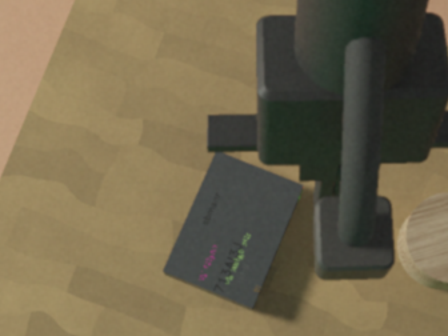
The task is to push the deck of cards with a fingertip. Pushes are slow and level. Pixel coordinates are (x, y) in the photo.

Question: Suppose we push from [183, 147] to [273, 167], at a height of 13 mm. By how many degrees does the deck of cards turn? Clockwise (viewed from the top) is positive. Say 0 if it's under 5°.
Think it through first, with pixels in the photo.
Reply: In the photo, it goes mostly right.
The center of mass is at [234, 230].
The push's line passes above the center of mass.
Pushing right, above the center of mass, turns it clockwise.
Answer: 39
